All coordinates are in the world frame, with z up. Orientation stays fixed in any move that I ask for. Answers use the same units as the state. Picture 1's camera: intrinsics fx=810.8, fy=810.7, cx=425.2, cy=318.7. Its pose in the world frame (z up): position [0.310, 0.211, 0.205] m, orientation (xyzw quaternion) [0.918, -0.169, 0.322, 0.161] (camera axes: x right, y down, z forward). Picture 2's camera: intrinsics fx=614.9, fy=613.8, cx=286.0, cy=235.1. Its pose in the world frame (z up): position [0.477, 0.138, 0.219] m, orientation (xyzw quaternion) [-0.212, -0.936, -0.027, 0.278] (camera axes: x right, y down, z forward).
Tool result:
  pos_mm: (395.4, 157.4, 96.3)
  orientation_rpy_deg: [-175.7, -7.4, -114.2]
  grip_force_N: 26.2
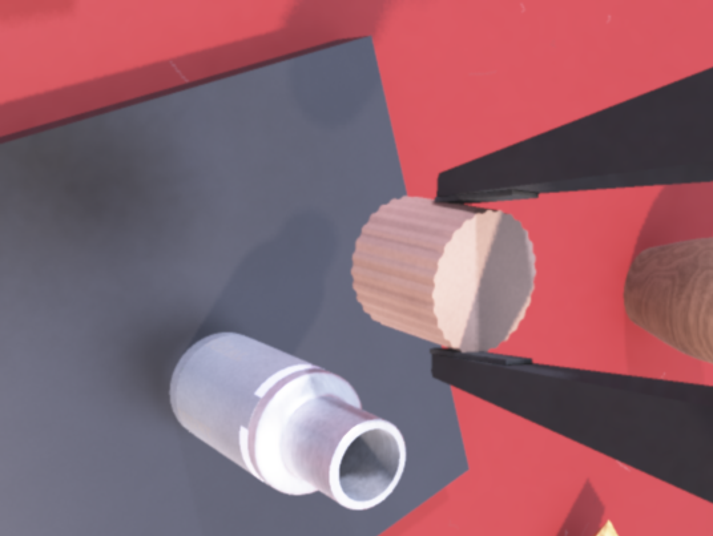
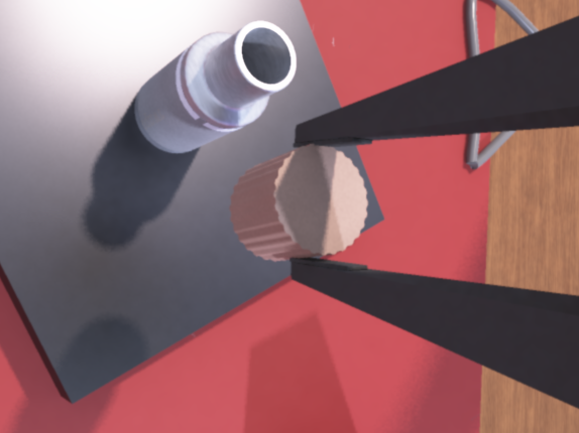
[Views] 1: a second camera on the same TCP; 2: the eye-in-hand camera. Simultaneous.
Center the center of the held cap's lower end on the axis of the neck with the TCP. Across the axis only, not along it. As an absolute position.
(377.3, 119.7, 96.3)
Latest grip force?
26.2 N
